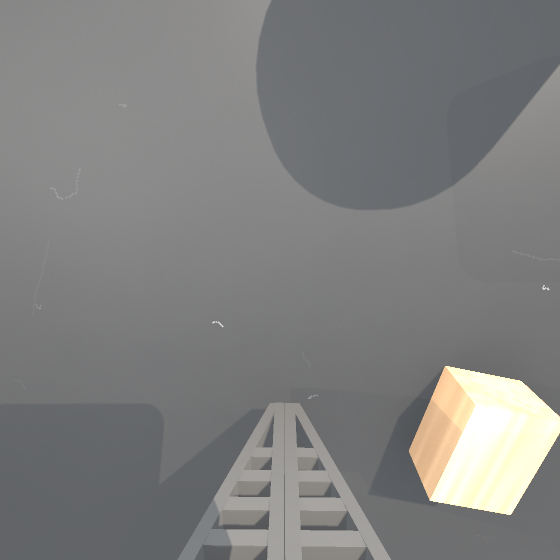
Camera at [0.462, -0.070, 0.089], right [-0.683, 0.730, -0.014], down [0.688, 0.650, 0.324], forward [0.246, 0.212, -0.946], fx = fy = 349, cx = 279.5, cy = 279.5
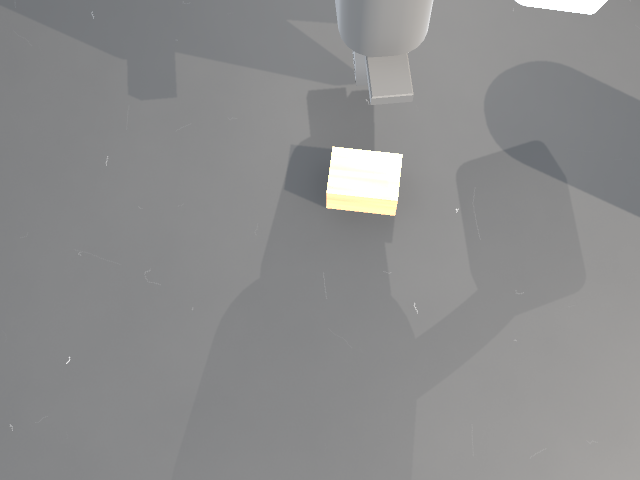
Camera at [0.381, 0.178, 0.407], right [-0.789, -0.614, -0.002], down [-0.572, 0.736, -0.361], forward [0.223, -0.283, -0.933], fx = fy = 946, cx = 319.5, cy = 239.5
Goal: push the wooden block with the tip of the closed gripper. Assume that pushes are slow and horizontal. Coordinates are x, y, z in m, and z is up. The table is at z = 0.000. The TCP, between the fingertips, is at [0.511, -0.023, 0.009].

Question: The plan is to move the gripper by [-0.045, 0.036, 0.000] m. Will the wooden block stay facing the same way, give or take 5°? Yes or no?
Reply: No

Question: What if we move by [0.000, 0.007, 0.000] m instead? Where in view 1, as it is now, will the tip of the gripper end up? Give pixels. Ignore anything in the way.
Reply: [303, 432]

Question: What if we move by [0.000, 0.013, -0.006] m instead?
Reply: [315, 428]

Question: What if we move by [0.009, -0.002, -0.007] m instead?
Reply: [260, 414]

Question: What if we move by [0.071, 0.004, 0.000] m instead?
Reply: [146, 551]

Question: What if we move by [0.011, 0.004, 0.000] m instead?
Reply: [268, 449]

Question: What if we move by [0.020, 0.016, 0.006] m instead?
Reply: [277, 506]
